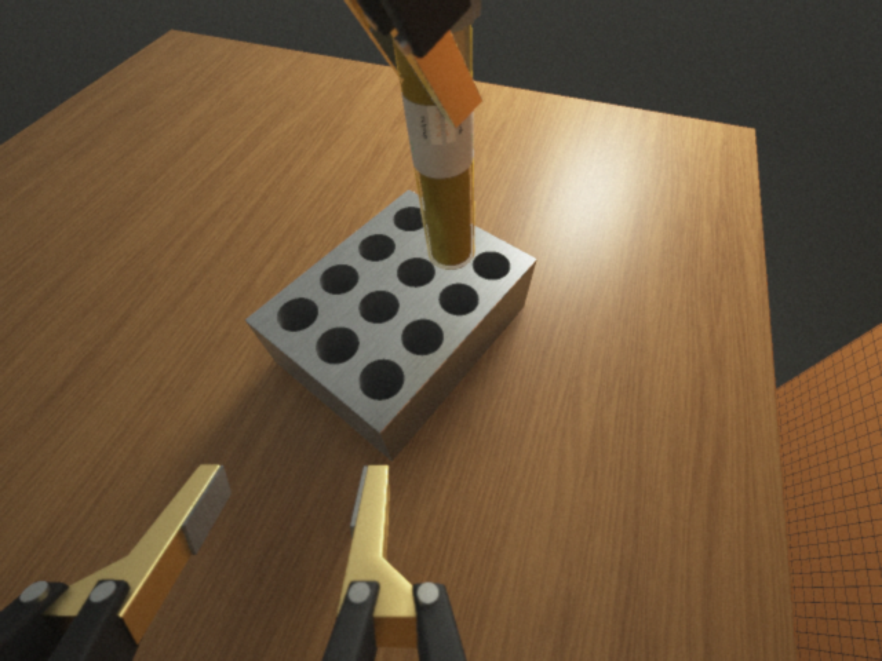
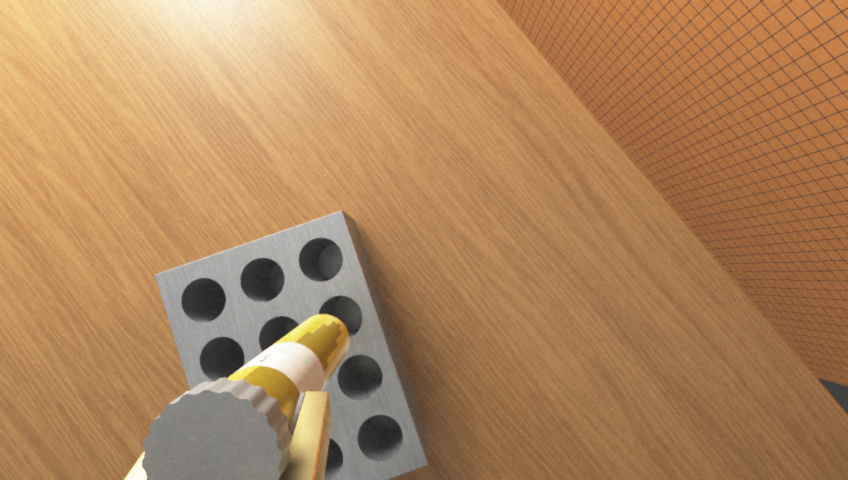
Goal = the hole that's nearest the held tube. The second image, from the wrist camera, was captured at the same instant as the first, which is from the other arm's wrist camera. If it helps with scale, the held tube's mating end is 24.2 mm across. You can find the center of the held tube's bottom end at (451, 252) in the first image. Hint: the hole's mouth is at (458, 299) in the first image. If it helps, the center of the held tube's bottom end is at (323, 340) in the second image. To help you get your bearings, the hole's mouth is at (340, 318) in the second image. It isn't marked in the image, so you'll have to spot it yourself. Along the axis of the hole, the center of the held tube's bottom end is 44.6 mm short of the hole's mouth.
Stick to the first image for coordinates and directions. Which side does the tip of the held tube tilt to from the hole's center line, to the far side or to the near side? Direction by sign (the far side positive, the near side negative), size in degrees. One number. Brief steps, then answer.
Tip at (451, 252)
50 mm back along its center line: (444, 172)
If it were straight, that would be at (452, 168)
The difference has a component of 3.4 px to the near side
At about 1.56 px/mm, that's 3.4 / 1.56 = 2.2 mm
Its back end leans asin(2.2 / 50) = 3° that way, so its tip points to the far side
Answer: 3

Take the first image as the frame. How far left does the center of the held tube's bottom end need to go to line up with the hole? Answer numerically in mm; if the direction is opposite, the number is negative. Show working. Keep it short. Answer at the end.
Tip at (451, 252), hole at (458, 299)
Gap along the axis ≈ 44.6 mm
Pushed straight in, it lands at (450, 303)
Its miss has a component of 8.0 px left
Scale that way ≈ 1.65 px/mm
Offset = 8.0 / 1.65 = 4.8 mm
Answer: -4.8

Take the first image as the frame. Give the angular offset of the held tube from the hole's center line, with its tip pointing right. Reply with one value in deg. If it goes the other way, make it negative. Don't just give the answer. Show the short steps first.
Tip at (451, 252)
50 mm back along its center line: (444, 172)
If it were straight, that would be at (452, 168)
The difference has a component of 8.3 px left
At about 2.43 px/mm, that's 8.3 / 2.43 = 3.4 mm
Its back end leans asin(3.4 / 50) = 4° that way, so its tip points right
Answer: 4

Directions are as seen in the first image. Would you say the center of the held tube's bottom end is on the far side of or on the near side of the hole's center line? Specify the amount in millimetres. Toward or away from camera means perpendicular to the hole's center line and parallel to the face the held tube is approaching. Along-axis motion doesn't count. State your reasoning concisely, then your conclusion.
Tip at (451, 252), hole at (458, 299)
Gap along the axis ≈ 44.6 mm
Pushed straight in, it lands at (450, 303)
Its miss has a component of 4.7 px to the near side
Scale that way ≈ 1.33 px/mm
Offset = 4.7 / 1.33 = 3.5 mm
Answer: Near side, 3.5 mm
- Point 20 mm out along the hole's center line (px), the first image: (459, 278)
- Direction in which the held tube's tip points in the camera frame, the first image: [0.08, 0.50, 0.86]
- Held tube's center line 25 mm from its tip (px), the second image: (310, 353)
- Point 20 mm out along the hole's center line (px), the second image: (333, 321)
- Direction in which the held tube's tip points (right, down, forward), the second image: [0.00, -0.01, 1.00]
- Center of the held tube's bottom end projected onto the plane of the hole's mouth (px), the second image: (340, 328)
